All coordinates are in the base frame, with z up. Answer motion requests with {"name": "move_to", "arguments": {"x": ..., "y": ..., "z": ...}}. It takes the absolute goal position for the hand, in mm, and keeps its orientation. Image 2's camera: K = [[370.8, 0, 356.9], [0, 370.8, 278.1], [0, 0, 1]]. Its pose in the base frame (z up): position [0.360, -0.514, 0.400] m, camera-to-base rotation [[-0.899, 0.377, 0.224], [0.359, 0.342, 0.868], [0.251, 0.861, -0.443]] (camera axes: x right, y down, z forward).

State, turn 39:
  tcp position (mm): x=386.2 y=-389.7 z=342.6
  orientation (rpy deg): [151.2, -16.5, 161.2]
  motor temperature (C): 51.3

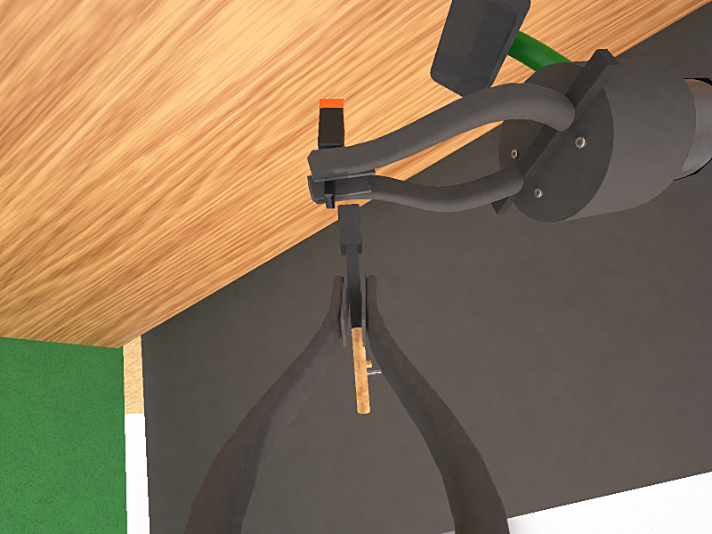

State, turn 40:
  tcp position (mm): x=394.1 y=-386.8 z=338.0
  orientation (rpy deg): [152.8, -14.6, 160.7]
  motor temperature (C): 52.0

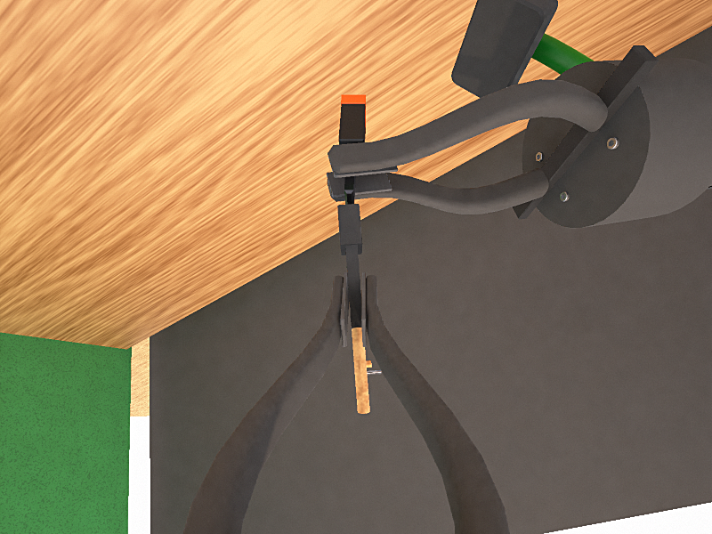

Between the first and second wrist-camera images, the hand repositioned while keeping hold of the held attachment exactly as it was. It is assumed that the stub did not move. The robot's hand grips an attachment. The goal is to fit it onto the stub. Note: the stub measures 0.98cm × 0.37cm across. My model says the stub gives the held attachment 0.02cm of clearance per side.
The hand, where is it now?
x=394.1 y=-386.8 z=338.0
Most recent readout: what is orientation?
[152.8, -14.6, 160.7]
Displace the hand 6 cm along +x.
{"name": "move_to", "arguments": {"x": 454.1, "y": -386.8, "z": 338.0}}
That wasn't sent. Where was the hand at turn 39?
x=386.2 y=-389.7 z=342.6
